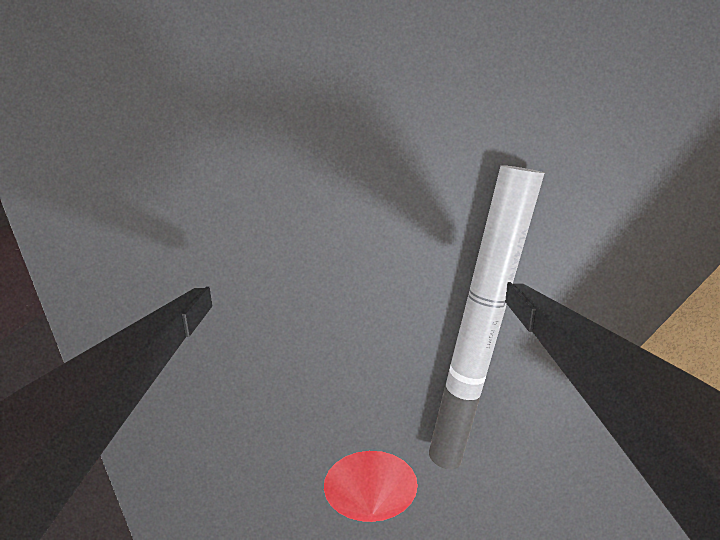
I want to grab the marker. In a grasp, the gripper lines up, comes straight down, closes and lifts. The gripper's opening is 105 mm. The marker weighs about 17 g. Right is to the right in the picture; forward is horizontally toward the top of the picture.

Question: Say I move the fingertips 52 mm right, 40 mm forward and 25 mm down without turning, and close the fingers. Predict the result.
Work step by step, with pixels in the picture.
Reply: Open fingertips: [356, 173] and [632, 169]
Their height above the table: 7 mm
Way in: clear.
The fingers overlap it by 9 mm from their tips.
Width at the pads: 15 mm
Once gripped, the pads press on it head-on.
Weight: about 17 g
Center of mass: [478, 332], 69 mm horizontally from the middle of where it's gripped
The pads can hold that.
Answer: It's held firmly, and lifts cleanly.

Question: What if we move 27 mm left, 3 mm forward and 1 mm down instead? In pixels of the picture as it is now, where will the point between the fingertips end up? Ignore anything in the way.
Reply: [282, 285]

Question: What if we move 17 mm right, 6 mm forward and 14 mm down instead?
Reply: [403, 265]

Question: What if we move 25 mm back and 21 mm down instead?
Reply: [358, 328]

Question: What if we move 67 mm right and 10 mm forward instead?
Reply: [549, 267]

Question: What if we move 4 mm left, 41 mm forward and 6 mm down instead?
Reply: [346, 174]
